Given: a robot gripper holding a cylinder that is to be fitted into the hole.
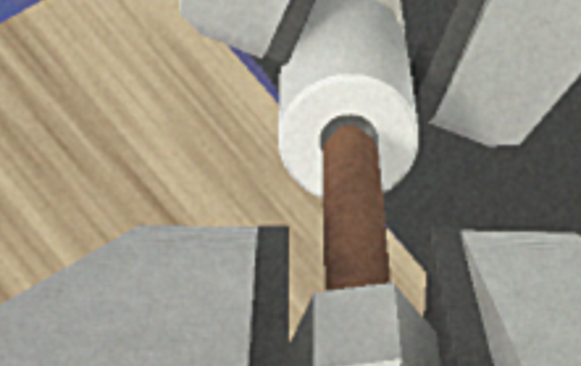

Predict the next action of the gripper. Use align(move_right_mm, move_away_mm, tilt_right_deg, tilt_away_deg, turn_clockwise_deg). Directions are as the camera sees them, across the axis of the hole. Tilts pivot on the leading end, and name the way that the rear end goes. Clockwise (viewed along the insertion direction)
align(0.0, 0.1, 0, 0, 0)
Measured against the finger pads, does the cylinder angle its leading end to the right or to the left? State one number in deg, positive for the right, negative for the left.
0
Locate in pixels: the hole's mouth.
[348, 141]
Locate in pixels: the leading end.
[349, 141]
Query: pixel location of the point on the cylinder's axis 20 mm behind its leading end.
[356, 262]
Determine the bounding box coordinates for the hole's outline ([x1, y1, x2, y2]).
[319, 113, 378, 168]
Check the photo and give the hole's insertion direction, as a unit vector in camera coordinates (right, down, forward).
[-0.11, -0.32, 0.94]
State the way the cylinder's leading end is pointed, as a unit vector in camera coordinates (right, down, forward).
[-0.11, -0.32, 0.94]
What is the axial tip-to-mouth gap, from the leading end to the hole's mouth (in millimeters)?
0 mm
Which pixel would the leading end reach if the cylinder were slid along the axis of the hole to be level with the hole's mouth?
[349, 140]
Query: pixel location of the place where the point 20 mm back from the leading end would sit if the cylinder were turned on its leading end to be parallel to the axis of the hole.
[356, 262]
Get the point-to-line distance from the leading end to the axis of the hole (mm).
0 mm
